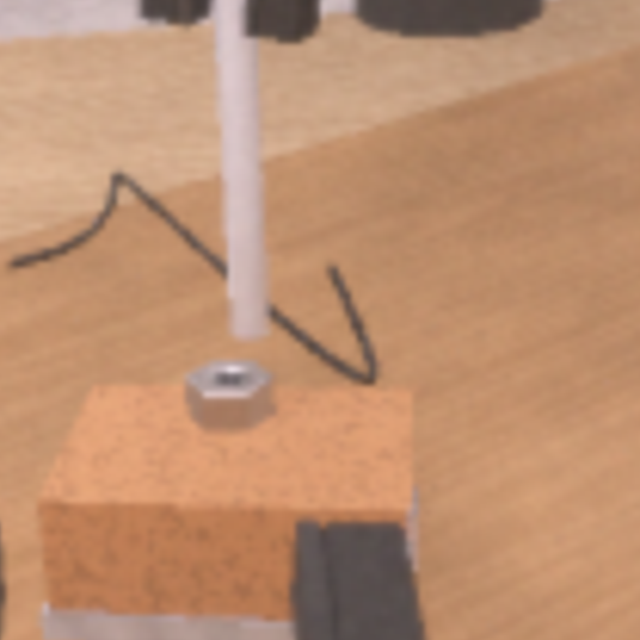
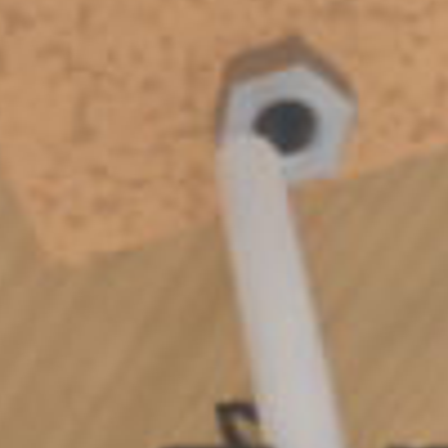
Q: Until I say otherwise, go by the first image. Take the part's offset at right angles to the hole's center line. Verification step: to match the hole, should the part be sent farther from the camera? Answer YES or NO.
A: YES
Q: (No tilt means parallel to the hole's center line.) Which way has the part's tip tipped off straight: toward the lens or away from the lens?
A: Toward the lens, by 2°.
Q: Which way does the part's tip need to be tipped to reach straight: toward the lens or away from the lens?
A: Away from the lens, by 2°.
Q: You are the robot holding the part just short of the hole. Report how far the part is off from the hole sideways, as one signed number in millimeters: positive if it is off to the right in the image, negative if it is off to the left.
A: +4.2 mm
